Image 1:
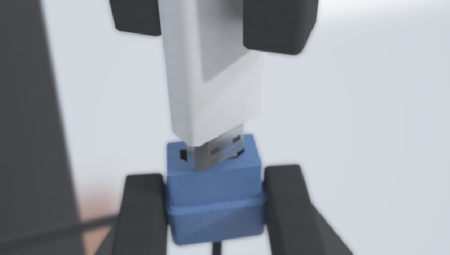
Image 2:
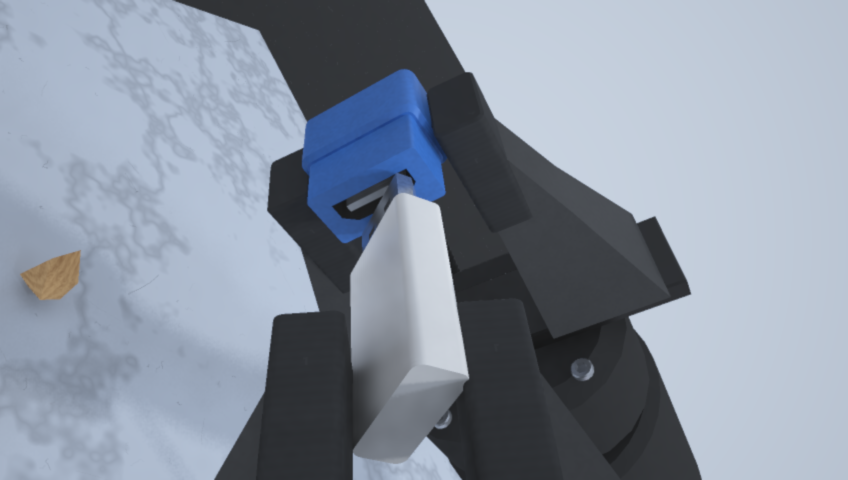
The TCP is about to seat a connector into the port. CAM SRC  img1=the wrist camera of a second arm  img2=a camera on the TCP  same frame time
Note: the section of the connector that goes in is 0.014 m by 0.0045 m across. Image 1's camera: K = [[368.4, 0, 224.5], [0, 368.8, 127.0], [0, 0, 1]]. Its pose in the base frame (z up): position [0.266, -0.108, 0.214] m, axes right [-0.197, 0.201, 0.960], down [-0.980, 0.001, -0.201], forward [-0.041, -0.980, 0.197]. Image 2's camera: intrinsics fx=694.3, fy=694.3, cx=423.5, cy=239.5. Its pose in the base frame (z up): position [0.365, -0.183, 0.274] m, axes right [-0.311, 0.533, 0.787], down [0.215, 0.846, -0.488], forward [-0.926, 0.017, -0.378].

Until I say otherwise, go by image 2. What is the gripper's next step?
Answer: Roll the connector 34° clockwise, as seen from its tail end. Move the connector 2.3 mm to the left and 1.2 mm nearer to the camera. Then guide it straight in.
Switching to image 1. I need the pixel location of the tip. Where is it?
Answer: (219, 155)
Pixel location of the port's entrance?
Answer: (212, 153)
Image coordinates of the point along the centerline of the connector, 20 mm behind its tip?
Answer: (218, 74)
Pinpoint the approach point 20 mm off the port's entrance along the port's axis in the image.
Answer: (207, 76)
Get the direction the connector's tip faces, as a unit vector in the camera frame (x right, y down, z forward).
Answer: [0.00, 0.81, 0.59]
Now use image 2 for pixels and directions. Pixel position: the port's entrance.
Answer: (376, 197)
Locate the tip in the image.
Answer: (390, 207)
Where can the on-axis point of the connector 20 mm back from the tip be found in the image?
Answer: (397, 290)
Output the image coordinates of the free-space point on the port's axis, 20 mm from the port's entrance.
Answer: (379, 282)
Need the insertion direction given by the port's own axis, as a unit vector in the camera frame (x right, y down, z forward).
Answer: [-0.07, -0.67, 0.74]
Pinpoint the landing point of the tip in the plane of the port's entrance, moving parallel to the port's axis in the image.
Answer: (390, 203)
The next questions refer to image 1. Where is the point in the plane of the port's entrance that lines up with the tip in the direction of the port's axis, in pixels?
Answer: (219, 159)
